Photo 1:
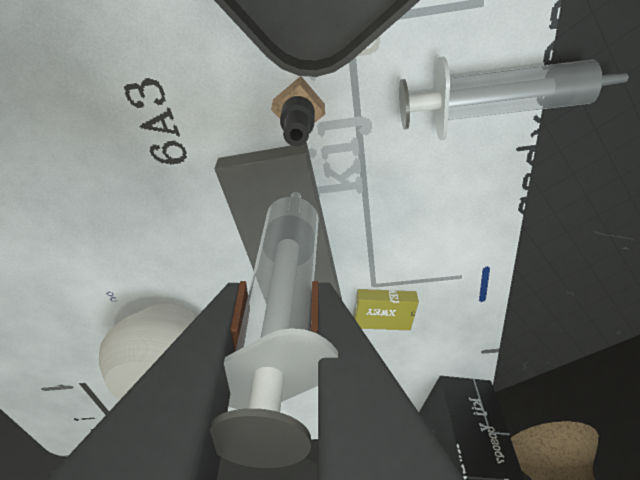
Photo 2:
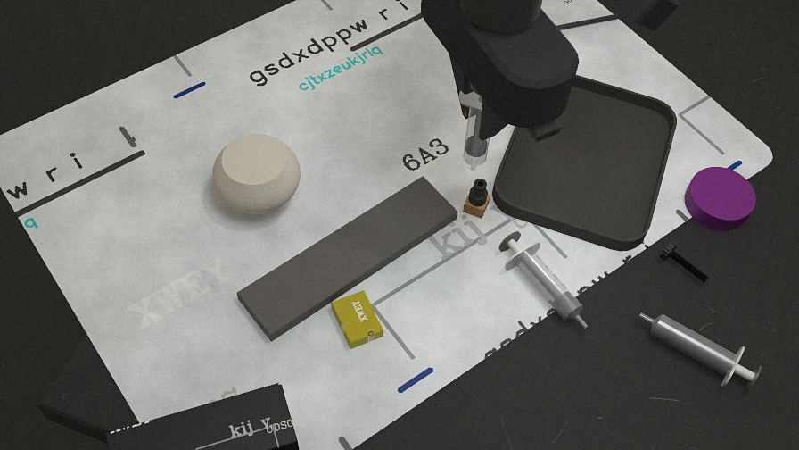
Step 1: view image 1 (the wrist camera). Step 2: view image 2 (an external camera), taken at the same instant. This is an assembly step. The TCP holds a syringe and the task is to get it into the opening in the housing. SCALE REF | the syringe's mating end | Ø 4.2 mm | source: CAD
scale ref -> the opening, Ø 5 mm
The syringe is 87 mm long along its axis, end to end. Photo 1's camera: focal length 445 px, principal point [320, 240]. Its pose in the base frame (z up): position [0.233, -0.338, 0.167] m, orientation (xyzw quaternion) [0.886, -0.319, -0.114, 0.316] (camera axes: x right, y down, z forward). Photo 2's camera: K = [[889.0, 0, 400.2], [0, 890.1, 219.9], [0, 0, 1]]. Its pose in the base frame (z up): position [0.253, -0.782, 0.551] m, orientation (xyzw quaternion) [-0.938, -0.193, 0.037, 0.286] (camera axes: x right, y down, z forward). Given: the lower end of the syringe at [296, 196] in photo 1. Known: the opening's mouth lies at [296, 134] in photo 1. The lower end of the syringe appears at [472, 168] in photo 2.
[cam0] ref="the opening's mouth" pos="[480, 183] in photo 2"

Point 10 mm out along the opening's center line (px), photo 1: [294, 147]
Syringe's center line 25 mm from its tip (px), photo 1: [289, 241]
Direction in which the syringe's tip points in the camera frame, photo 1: [0.04, -0.62, 0.78]
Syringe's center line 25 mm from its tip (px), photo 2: [476, 146]
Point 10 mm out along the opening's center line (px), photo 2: [482, 175]
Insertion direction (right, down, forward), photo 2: [-0.04, 0.55, 0.83]
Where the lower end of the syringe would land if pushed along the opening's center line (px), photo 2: [469, 189]
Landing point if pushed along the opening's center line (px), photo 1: [298, 159]
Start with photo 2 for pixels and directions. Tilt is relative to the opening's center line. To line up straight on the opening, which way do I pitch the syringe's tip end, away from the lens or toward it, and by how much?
Away from the lens, 2°
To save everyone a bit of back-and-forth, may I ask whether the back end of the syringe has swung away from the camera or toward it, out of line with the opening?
Away
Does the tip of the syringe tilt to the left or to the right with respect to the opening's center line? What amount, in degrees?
Right, 1°
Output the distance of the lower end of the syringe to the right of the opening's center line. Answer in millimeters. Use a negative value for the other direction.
-7.6
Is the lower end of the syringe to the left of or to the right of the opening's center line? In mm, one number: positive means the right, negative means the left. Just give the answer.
-7.6
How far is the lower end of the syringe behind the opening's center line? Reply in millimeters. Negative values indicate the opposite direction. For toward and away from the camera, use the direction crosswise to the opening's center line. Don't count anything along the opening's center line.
-7.0
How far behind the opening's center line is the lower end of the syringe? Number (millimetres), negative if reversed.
-7.0
